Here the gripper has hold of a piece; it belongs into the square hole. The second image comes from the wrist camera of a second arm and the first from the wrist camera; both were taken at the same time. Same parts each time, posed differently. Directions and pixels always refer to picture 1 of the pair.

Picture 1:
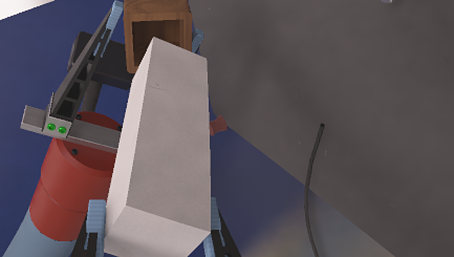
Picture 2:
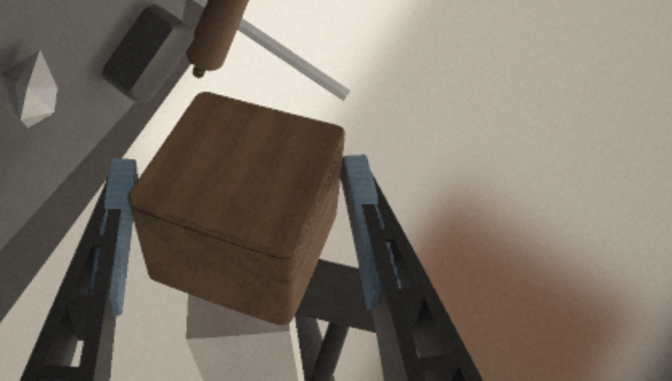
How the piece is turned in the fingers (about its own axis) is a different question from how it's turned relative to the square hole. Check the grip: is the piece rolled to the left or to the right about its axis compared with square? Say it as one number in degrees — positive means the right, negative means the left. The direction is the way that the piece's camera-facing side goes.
22
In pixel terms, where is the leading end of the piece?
[168, 69]

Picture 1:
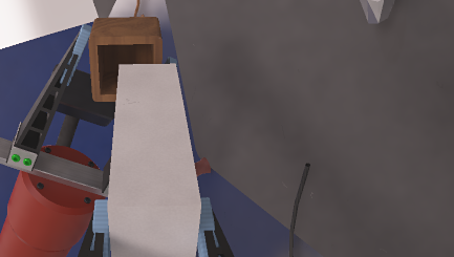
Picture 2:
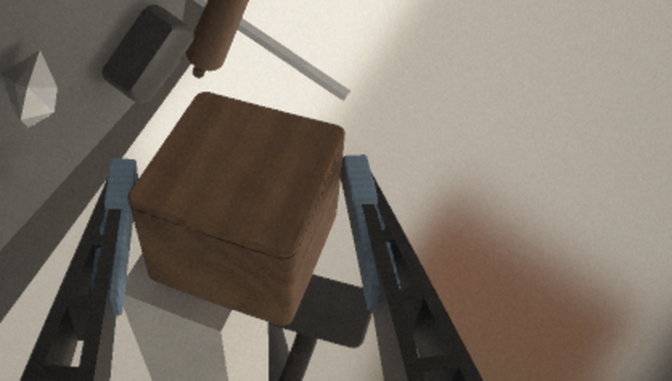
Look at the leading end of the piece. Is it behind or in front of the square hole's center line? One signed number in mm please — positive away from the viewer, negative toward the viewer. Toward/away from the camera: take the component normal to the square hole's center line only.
8.3
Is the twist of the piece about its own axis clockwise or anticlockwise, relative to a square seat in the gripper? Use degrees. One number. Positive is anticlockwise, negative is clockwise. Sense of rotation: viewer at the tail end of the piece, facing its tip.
0
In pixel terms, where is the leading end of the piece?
[147, 89]
